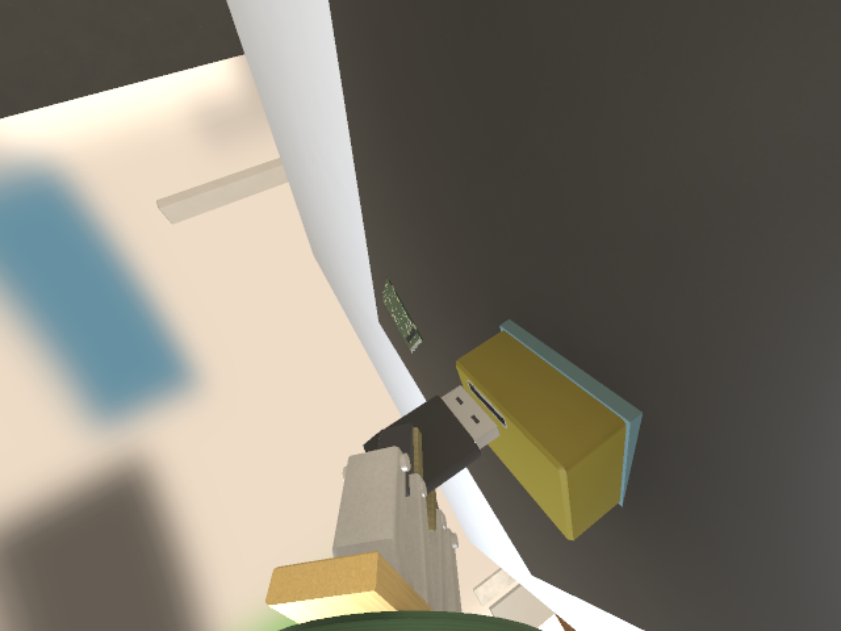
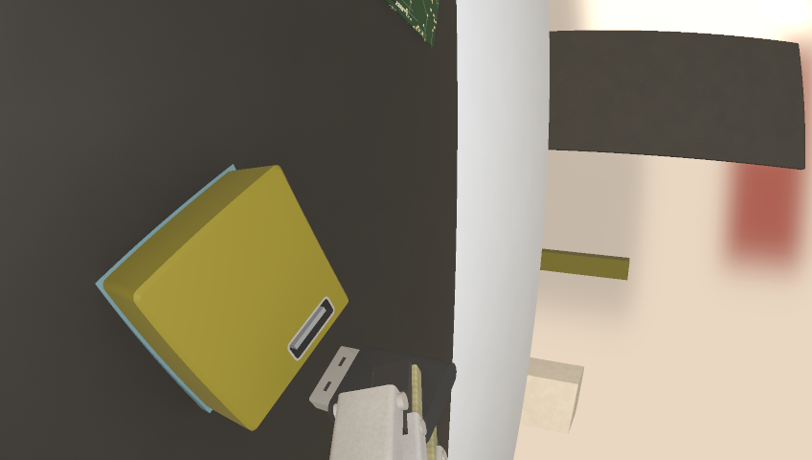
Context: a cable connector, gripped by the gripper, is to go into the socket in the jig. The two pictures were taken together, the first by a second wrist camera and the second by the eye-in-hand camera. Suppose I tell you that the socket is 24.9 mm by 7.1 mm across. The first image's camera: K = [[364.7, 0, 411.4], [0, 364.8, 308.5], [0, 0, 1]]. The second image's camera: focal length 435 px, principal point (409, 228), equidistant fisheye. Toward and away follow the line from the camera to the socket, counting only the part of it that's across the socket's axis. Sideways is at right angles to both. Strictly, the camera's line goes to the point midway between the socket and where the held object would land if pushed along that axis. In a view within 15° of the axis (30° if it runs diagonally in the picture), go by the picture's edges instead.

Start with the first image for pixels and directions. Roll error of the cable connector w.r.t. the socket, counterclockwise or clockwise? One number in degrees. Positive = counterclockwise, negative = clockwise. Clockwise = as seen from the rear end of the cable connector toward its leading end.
3

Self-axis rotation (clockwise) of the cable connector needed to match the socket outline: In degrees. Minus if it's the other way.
3

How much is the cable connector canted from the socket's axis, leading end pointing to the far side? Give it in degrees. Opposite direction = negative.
-1

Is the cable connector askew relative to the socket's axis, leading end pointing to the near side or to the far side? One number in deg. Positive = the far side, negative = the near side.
-1

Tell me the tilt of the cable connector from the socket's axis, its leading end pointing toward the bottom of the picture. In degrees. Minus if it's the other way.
1

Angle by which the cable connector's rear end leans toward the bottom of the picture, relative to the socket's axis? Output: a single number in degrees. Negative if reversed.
-1

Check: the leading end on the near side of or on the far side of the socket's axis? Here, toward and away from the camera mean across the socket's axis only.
near side

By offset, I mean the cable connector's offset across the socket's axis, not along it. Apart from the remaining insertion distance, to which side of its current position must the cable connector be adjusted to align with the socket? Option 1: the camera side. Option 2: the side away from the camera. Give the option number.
2
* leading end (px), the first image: (479, 408)
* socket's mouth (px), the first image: (485, 402)
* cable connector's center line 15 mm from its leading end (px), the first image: (446, 430)
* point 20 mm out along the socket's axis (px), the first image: (447, 429)
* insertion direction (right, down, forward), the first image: [0.84, -0.50, 0.20]
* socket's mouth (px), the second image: (312, 328)
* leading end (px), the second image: (329, 376)
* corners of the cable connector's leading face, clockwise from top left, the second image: (341, 344), (348, 355), (317, 408), (307, 399)
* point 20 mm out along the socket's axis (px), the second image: (354, 337)
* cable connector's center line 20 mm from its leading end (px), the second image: (374, 388)
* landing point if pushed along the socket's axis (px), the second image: (314, 371)
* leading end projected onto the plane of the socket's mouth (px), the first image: (495, 397)

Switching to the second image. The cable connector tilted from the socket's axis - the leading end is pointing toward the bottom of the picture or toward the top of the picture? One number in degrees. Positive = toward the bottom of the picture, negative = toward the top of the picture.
1

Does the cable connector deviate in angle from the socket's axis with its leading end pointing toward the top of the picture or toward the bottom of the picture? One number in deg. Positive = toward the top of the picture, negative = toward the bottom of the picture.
-1
